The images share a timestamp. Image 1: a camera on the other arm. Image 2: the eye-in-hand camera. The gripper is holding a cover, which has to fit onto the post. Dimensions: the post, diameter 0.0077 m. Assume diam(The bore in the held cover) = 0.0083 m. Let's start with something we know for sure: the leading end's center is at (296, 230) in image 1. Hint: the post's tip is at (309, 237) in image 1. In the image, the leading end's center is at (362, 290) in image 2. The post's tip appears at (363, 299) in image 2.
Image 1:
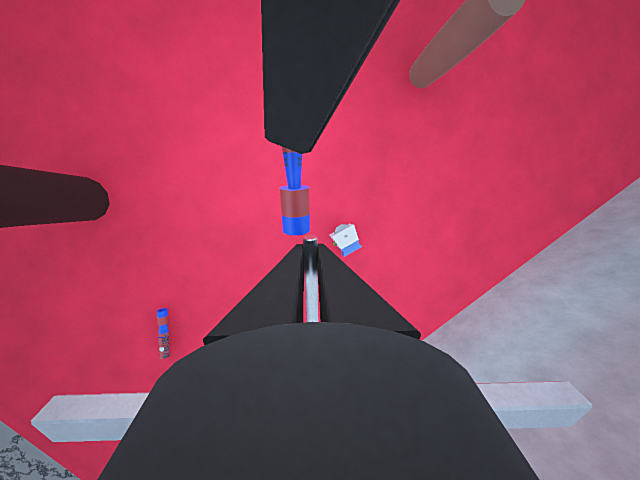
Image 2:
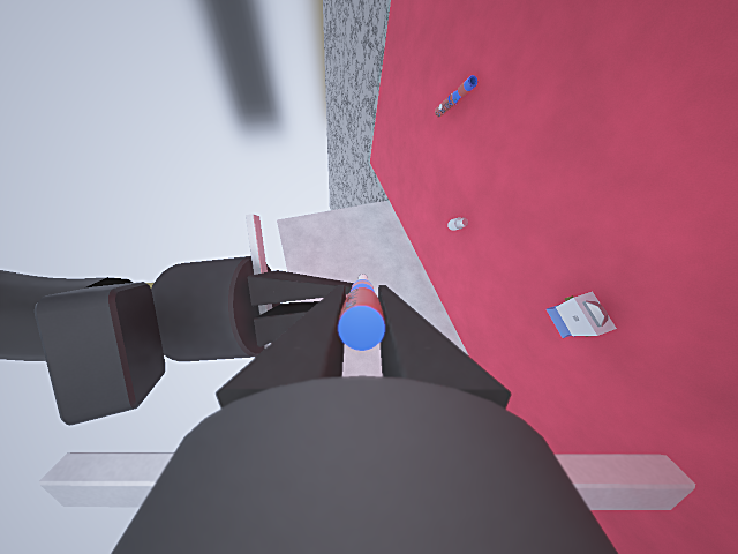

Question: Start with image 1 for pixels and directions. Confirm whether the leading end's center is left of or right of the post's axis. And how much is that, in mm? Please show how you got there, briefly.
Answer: Leading end at (296, 230), post at (309, 237)
Gap along the axis ≈ 3.7 mm
Pushed straight on, it lands at (296, 237)
Its miss has a component of 13.0 px left
Scale that way ≈ 1.94 px/mm
Offset = 13.0 / 1.94 = 6.7 mm
Answer: 6.7 mm left
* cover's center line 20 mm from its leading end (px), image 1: (294, 191)
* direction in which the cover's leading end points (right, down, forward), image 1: [0.02, 0.92, 0.40]
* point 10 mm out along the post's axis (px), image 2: (363, 302)
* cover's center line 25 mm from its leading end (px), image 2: (362, 297)
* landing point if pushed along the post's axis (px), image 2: (362, 289)
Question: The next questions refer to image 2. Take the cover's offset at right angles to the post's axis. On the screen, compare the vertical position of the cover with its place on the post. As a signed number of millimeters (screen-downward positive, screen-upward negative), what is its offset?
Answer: -6.7 mm
